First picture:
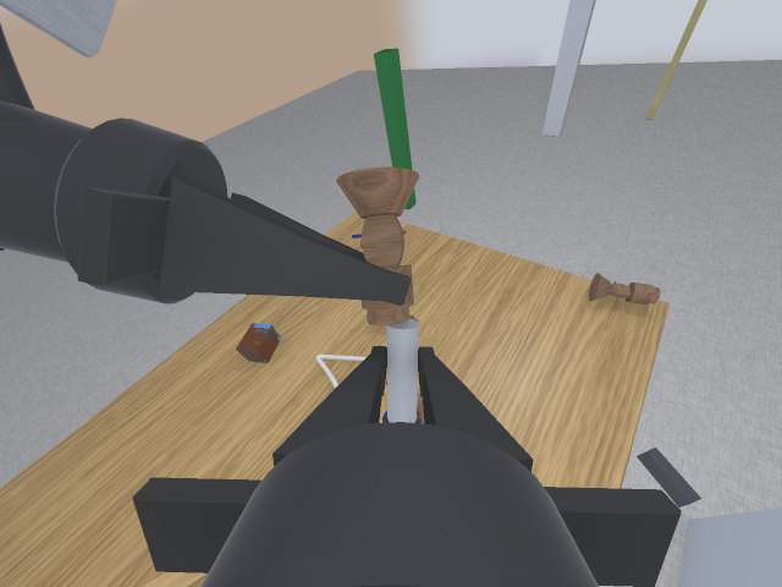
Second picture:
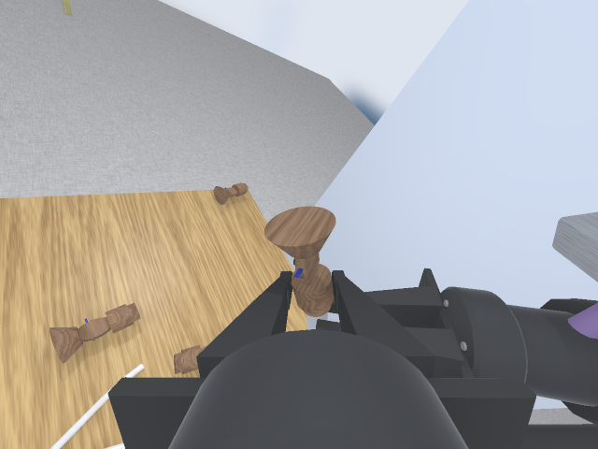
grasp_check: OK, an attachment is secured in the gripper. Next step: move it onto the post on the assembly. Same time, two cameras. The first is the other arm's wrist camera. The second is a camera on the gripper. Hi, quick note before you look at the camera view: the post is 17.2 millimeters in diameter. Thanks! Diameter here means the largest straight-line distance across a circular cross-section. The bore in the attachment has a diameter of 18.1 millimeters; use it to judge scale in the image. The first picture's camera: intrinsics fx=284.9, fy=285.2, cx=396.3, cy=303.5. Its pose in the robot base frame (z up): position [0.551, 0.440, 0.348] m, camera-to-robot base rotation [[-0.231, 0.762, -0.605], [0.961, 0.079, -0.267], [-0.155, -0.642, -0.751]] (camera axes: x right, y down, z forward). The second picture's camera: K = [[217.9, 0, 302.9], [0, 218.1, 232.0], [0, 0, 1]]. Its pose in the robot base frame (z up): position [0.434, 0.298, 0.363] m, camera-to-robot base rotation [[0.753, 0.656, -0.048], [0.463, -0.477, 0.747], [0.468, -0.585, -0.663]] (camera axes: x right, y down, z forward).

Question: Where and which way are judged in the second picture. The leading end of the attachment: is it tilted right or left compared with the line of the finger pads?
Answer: right

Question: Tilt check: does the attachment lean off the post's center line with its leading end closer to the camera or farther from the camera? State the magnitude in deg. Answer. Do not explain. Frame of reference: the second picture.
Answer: farther, 3°

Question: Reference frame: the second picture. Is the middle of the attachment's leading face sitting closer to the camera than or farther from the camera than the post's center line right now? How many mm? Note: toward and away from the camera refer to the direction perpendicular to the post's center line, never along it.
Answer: closer, 7.2 mm
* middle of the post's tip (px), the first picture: (402, 323)
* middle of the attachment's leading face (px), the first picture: (389, 320)
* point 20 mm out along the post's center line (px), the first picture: (403, 286)
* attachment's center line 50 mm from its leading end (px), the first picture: (381, 222)
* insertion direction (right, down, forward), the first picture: [0.00, 0.96, 0.28]
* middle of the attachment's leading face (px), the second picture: (316, 303)
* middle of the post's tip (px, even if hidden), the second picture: (317, 298)
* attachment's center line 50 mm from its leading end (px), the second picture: (305, 251)
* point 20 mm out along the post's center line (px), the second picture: (317, 278)
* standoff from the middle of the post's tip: 1.9 mm
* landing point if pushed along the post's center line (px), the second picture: (316, 305)
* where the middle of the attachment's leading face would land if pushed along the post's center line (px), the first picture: (389, 323)
